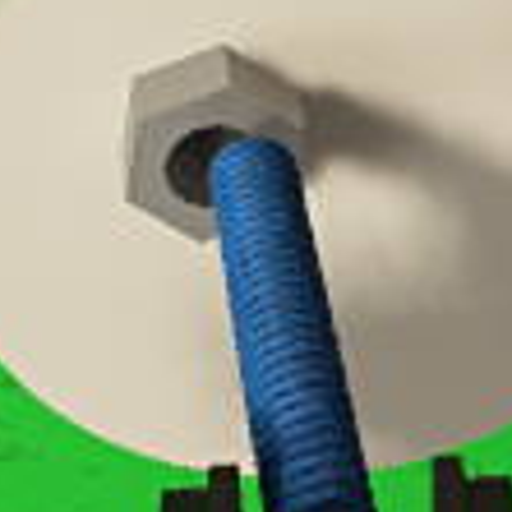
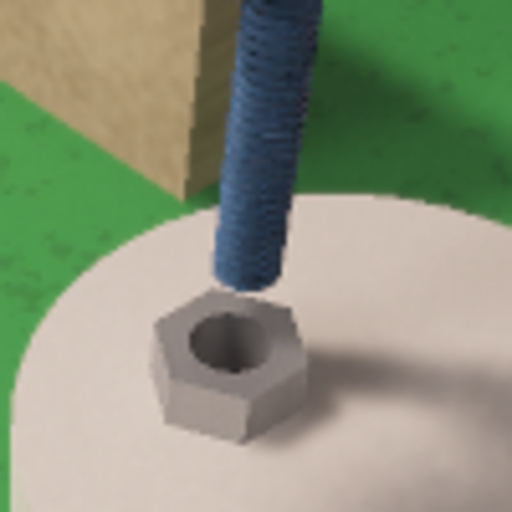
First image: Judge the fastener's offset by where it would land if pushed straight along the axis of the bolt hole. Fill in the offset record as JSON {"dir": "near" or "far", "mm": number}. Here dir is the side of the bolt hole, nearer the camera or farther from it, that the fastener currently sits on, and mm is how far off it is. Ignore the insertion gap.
{"dir": "near", "mm": 3.7}
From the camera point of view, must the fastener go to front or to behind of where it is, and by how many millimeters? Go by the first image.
To behind, 3.7 mm
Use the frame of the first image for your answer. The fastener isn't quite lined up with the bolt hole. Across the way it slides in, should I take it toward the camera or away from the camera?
away
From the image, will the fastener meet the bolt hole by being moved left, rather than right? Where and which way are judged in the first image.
Yes
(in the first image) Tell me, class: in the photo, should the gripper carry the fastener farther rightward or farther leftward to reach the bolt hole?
It should carry it farther leftward.
